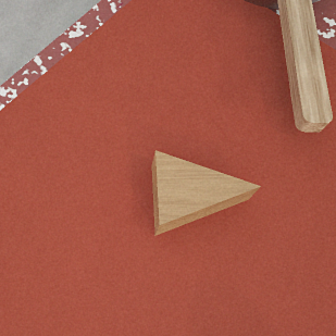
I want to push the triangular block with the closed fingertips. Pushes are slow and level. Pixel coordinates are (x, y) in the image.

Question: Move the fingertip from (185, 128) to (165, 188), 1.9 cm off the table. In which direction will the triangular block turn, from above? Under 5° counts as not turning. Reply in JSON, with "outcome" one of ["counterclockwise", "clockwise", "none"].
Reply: {"outcome": "counterclockwise"}
